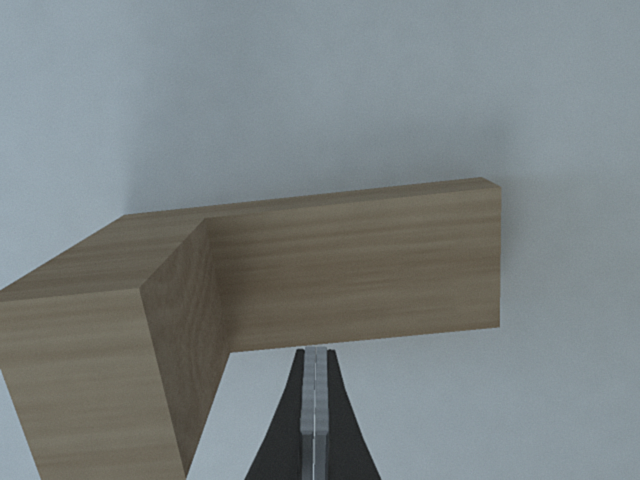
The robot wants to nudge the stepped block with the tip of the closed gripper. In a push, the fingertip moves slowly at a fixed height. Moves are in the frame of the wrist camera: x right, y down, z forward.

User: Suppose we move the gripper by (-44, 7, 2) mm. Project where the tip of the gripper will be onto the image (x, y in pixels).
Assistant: (136, 393)

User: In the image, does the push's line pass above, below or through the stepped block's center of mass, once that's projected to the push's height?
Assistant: Below it

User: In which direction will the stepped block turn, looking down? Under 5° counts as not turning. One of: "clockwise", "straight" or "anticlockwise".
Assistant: clockwise

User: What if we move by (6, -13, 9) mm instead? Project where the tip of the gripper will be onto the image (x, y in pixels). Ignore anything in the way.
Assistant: (339, 307)

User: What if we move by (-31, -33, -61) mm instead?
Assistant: (26, 218)

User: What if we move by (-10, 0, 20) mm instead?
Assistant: (281, 348)

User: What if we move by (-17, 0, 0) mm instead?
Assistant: (244, 368)

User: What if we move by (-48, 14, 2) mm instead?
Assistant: (121, 424)

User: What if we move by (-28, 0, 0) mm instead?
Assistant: (200, 368)
